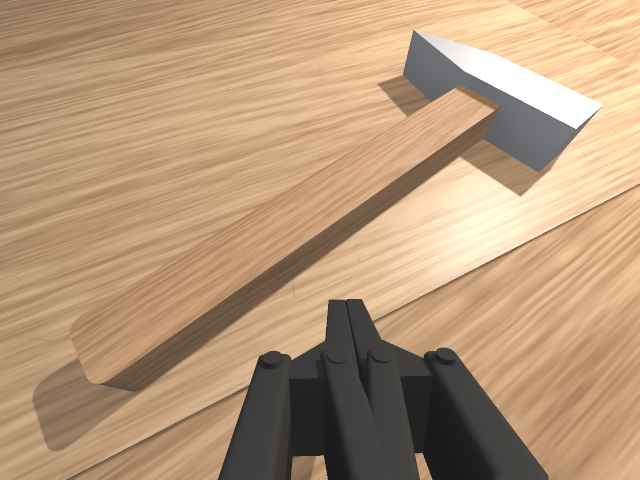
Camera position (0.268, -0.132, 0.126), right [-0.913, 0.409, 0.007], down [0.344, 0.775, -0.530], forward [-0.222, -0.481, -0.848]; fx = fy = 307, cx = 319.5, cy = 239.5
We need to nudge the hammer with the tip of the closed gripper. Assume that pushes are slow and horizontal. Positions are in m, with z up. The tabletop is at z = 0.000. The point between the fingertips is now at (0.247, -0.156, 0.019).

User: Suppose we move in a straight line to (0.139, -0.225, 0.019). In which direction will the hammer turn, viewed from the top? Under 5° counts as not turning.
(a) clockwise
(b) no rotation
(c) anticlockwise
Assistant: a

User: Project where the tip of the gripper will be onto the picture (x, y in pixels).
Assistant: (467, 128)
